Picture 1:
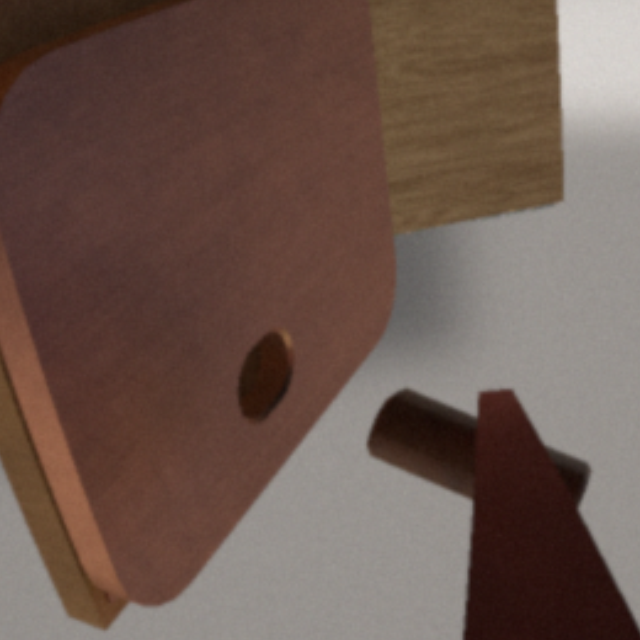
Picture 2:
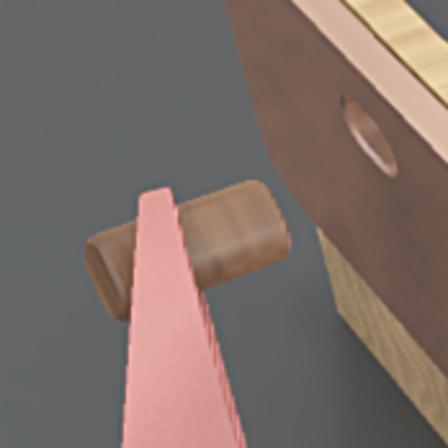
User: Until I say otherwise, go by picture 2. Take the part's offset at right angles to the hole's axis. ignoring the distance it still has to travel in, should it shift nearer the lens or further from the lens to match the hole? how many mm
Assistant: further from the lens, 3.7 mm

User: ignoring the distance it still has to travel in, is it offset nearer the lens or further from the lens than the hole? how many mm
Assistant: nearer the lens, 3.7 mm

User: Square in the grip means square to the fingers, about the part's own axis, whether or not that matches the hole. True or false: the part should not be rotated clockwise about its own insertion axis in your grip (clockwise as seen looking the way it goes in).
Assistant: True

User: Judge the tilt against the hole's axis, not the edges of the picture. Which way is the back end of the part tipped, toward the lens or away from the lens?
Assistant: Toward the lens

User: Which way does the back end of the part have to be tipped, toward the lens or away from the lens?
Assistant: Away from the lens

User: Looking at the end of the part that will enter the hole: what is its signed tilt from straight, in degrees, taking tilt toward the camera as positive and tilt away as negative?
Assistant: -14°

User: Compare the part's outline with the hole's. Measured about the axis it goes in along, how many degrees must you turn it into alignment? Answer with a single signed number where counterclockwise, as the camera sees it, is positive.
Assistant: +24 degrees

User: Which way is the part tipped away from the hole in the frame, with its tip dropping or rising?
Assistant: dropping

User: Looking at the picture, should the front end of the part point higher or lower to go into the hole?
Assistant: higher

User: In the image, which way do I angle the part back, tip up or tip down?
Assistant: Tip up

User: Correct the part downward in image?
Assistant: No

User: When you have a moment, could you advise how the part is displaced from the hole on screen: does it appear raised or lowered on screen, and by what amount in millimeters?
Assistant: Lowered, 3.5 mm
